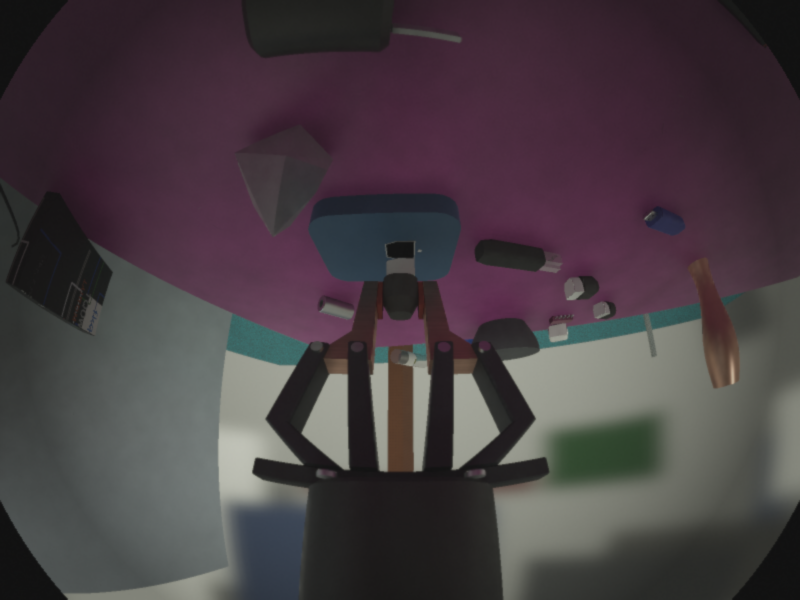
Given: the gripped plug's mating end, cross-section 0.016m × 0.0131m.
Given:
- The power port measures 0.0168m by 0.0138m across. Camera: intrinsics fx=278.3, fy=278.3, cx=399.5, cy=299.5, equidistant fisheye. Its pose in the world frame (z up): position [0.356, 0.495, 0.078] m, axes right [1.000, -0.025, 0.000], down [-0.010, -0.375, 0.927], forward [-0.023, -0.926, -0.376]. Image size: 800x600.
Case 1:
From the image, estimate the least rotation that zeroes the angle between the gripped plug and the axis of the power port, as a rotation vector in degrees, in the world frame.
[0, 0, 0]
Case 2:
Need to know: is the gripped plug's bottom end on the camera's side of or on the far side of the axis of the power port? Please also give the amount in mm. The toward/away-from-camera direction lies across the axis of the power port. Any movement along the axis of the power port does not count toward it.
0.9 mm to the far side
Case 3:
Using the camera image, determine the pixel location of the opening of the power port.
(400, 250)
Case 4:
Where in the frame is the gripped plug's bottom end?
(400, 266)
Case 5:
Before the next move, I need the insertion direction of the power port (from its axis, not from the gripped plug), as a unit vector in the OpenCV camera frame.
[0.00, -0.93, 0.38]
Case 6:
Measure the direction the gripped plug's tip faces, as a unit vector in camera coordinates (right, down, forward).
[0.00, -0.93, 0.38]
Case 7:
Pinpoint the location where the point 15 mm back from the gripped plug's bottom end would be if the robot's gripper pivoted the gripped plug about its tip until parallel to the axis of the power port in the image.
(400, 294)
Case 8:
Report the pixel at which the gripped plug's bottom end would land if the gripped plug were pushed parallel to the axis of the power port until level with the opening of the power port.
(400, 251)
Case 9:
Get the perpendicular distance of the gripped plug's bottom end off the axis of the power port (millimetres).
0.9
